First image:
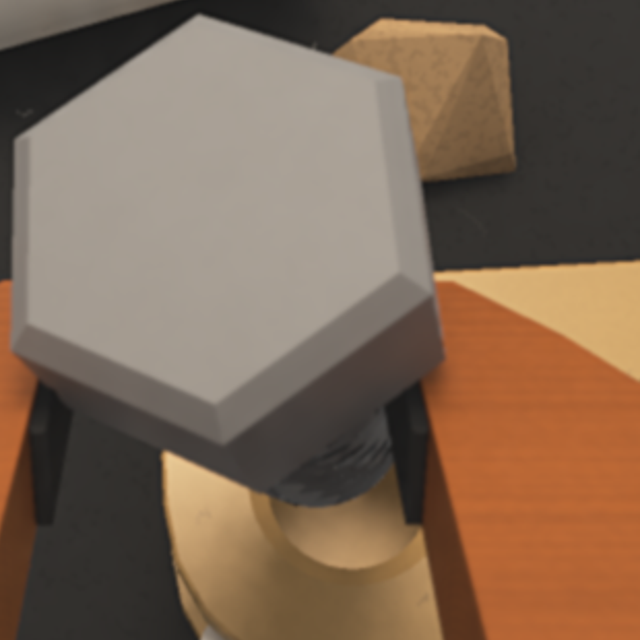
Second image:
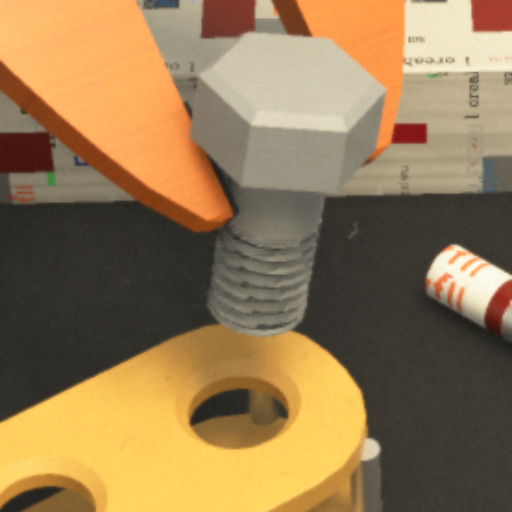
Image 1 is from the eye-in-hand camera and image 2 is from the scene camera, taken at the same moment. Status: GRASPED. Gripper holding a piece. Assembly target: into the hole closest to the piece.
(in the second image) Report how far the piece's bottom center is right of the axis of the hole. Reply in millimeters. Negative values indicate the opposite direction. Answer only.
3.9
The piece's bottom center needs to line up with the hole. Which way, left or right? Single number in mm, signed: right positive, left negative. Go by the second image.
-3.9
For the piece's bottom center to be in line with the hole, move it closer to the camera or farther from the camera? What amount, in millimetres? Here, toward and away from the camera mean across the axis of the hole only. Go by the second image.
closer, 1.9 mm
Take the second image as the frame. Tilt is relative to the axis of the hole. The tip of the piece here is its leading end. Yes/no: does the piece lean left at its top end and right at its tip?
no
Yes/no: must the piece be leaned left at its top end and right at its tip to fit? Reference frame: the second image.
yes
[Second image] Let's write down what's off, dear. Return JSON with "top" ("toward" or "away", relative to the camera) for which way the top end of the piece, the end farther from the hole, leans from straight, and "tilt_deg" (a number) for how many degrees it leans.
{"top": "away", "tilt_deg": 6}
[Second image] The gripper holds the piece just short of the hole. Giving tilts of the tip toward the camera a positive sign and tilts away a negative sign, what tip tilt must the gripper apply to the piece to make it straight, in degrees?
-6°
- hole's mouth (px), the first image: [350, 480]
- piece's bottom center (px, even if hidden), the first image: [318, 421]
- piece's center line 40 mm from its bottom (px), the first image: [220, 233]
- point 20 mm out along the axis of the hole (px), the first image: [368, 418]
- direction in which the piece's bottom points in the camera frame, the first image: [0.21, 0.46, 0.86]
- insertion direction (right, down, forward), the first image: [0.00, 0.48, 0.88]
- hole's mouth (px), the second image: [237, 403]
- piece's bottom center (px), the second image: [255, 308]
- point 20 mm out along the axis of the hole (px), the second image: [231, 314]
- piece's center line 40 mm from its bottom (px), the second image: [290, 99]
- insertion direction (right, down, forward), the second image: [0.00, 0.77, 0.63]
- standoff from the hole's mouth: 19.2 mm
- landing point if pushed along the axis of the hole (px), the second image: [261, 393]
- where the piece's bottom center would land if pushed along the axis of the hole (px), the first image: [306, 479]
